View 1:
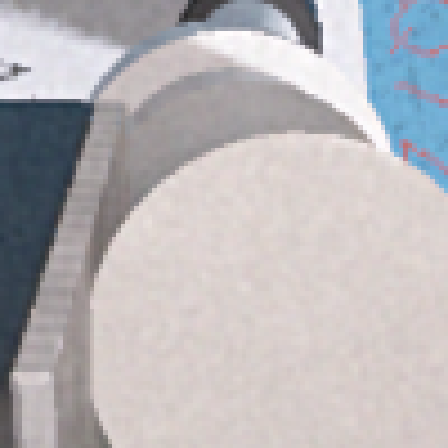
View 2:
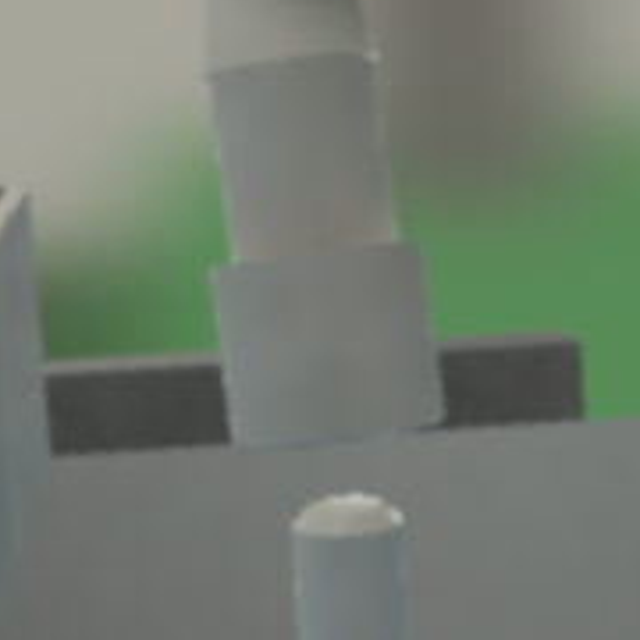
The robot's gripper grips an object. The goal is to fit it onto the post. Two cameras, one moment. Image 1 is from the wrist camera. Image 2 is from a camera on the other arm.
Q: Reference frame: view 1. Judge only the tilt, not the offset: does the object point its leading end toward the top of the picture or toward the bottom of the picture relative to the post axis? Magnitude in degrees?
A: 4° down

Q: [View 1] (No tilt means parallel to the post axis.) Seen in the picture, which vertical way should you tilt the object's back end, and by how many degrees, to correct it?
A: Down, 4°

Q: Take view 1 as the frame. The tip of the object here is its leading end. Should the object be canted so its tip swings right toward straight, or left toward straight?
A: Right

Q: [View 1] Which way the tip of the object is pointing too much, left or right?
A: It points too much to the left.
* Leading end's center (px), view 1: (218, 168)
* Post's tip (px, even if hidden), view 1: (220, 155)
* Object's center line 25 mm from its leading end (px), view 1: (238, 213)
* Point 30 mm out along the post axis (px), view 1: (200, 236)
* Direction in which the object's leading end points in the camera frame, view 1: [-0.09, -0.13, 0.99]
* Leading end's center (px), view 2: (339, 431)
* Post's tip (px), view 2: (346, 504)
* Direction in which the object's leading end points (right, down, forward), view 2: [0.13, 0.99, 0.01]
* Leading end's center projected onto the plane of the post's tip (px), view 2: (343, 504)
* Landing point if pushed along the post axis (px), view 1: (222, 151)

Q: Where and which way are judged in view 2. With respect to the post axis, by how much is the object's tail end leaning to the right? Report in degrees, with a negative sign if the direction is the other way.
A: -5

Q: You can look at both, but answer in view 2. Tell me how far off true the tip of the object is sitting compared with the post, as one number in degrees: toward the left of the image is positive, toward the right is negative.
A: -5°
